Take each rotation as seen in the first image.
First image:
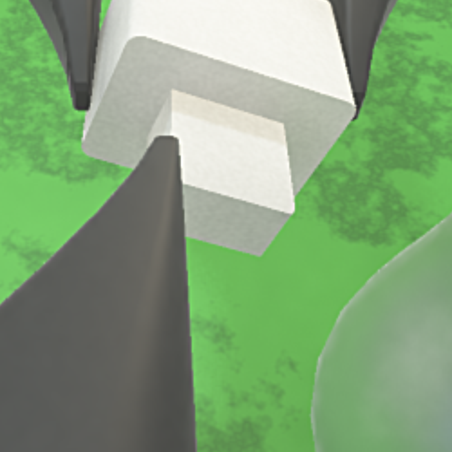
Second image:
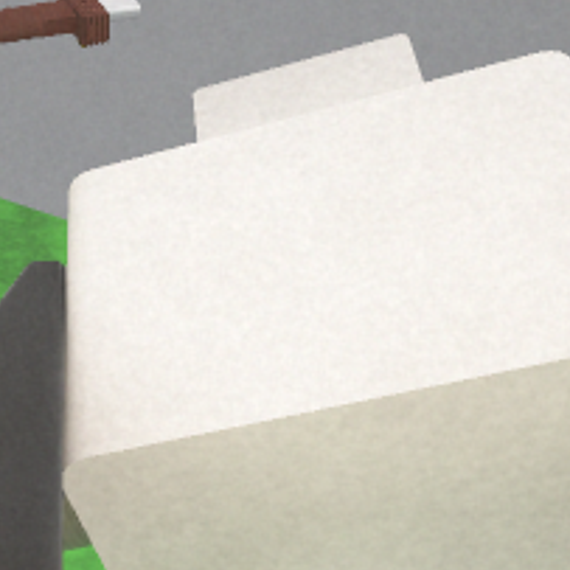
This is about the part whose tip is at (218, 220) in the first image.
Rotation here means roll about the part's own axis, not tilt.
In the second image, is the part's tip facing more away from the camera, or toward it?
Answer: Away
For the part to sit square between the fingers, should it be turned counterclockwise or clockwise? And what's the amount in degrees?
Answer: Counterclockwise, 19 degrees
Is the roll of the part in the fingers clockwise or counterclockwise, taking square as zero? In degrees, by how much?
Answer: Clockwise, 19 degrees
